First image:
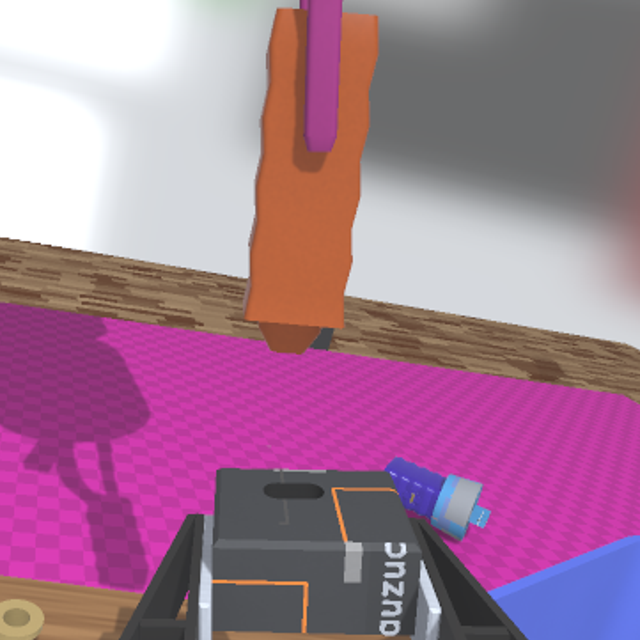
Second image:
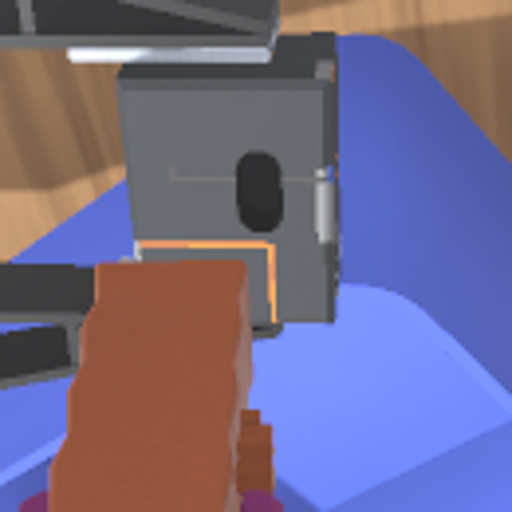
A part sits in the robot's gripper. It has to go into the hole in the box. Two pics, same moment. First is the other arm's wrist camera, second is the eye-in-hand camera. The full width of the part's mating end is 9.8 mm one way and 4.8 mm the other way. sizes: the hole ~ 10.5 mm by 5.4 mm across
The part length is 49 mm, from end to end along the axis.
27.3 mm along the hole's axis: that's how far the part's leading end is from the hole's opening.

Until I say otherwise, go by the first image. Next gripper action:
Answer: Swing the part's back end 4 deg left and 4 deg closer to the camera, pivoting on its leading end. Move the part 0.19 cm right and 0.54 cm farther from the camera. Then push it straight in.
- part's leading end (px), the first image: x=286, y=351
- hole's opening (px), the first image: x=293, y=490
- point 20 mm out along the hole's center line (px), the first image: x=297, y=382
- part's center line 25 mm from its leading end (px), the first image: x=304, y=189
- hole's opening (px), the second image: x=259, y=192
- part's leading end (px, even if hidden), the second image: x=181, y=290
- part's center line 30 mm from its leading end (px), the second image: x=154, y=492
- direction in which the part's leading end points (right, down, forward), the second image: [0.00, -0.63, 0.77]
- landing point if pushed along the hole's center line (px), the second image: x=214, y=174
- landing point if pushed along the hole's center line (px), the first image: x=281, y=506

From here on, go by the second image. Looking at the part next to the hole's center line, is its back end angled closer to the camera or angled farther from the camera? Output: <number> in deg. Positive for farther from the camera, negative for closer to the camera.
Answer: 3

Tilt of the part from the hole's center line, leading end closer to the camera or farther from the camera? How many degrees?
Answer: closer, 3 deg

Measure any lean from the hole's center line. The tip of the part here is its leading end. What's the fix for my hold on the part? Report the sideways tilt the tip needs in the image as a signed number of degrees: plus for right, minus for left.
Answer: 5°

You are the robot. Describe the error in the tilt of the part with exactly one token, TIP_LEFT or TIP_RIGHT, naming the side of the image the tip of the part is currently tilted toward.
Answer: TIP_LEFT
